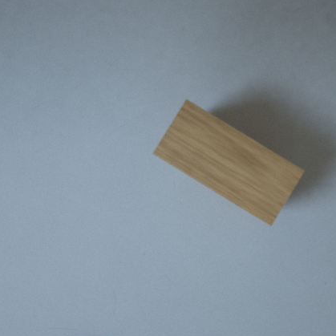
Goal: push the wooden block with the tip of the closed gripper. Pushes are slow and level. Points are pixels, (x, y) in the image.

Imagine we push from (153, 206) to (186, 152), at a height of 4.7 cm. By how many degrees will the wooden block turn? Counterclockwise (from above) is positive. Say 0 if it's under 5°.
-21
